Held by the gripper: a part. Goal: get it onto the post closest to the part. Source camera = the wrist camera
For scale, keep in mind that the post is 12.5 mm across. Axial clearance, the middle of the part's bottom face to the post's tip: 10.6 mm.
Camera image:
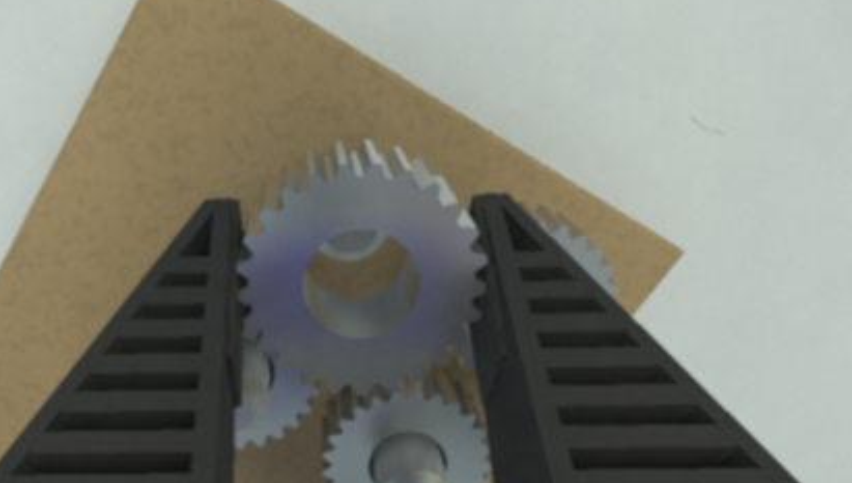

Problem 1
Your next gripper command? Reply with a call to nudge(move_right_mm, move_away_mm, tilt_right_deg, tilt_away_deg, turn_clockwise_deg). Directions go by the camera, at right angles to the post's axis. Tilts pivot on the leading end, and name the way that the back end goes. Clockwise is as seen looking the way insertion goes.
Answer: nudge(0.1, 0.0, 0, 0, 0)
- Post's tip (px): (349, 226)
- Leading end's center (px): (354, 250)
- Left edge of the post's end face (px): (321, 232)
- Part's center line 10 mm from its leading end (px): (359, 277)
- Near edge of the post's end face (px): (344, 199)
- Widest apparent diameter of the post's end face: 58 px
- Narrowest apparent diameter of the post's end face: 54 px
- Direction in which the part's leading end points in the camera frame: [0.02, -0.33, 0.94]
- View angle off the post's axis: 18.8 degrees
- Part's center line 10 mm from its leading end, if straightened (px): (359, 277)
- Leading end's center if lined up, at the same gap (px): (354, 250)
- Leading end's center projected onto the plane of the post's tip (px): (349, 226)
